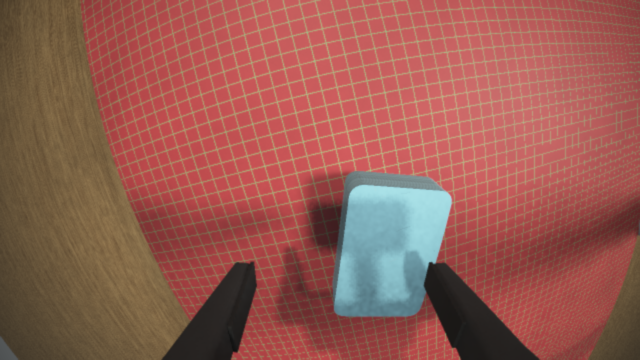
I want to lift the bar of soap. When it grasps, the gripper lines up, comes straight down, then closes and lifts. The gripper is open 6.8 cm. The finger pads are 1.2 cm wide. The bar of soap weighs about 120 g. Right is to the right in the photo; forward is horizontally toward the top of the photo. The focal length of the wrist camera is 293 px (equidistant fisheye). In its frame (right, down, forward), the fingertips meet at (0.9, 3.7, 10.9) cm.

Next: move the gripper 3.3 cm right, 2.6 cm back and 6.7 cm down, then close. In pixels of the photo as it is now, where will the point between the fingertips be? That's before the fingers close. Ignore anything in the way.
(385, 245)

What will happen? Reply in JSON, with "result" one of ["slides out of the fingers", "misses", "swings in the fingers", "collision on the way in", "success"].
{"result": "success"}

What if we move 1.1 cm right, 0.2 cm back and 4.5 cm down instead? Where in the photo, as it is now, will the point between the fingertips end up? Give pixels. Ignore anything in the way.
(358, 228)

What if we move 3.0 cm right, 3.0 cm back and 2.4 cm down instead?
(395, 292)

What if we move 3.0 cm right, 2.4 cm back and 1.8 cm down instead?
(399, 291)

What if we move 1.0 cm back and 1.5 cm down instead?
(339, 274)

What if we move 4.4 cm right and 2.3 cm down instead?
(431, 243)

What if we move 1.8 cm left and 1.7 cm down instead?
(298, 253)

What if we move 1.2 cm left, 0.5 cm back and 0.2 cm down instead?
(312, 282)

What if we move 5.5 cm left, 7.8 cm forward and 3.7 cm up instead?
(112, 62)
